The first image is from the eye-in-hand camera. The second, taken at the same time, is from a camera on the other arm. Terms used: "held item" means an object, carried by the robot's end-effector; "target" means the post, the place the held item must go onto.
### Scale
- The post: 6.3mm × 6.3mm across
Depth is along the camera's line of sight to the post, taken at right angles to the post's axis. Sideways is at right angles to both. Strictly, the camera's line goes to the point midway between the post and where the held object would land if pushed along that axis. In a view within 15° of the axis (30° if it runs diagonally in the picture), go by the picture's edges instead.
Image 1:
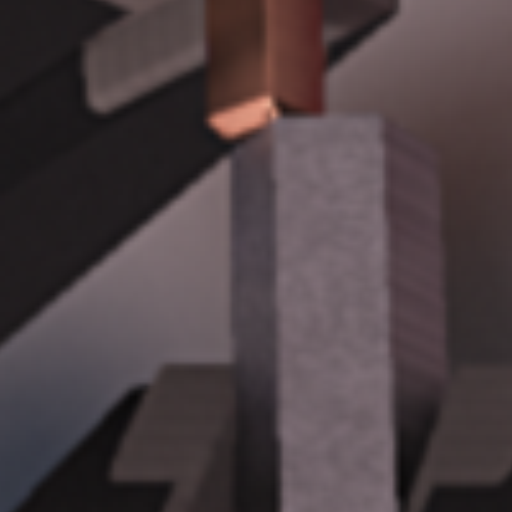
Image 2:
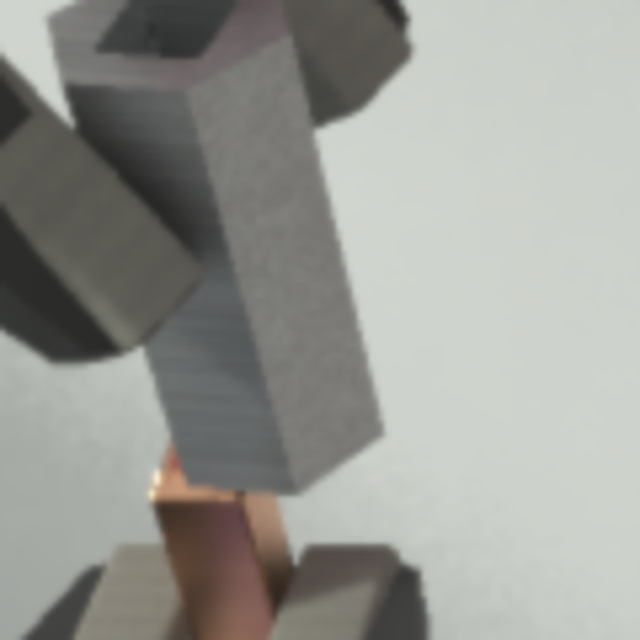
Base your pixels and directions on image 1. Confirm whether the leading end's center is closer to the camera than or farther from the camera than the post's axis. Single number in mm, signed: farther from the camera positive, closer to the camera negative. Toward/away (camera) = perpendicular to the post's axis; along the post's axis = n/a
2.0
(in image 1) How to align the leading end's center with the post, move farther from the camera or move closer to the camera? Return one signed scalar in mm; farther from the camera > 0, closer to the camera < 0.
-2.0
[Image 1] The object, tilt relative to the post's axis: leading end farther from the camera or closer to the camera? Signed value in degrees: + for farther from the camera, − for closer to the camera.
1
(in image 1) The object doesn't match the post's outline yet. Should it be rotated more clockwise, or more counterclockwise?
It should be rotated more counterclockwise.
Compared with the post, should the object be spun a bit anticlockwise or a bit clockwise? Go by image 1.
anticlockwise
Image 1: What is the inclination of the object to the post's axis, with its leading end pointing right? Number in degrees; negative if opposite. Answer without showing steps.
1
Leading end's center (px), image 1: (334, 149)
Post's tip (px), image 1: (267, 136)
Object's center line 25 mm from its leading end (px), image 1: (343, 458)
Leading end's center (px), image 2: (278, 428)
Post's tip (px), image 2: (202, 453)
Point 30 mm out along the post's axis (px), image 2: (96, 79)
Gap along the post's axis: 0.3 mm
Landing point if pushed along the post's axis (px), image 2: (278, 431)
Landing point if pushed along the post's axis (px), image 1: (334, 146)
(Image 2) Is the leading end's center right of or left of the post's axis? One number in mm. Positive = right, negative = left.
5.2
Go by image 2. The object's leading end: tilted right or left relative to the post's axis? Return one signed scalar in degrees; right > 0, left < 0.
1
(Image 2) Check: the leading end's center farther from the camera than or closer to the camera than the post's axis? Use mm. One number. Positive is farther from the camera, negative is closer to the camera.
0.3
